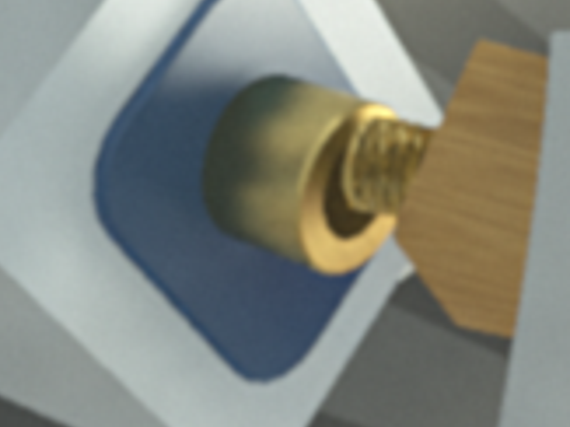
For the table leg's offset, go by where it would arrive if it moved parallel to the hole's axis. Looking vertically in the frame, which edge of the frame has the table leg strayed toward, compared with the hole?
The top edge

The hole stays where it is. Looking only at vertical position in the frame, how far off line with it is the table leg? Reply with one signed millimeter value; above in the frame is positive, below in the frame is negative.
+3.0 mm

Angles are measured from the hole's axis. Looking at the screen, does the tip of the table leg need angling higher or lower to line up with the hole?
Higher

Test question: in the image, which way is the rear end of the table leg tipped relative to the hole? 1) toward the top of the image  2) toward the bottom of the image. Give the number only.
1

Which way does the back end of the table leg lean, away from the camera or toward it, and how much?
Away from the camera, 7 degrees.

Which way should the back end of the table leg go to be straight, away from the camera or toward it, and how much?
Toward the camera, 7 degrees.

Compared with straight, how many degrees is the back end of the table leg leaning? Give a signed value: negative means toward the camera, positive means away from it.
+7°

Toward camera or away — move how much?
2.2 mm away from the camera.

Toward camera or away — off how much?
2.2 mm toward the camera.
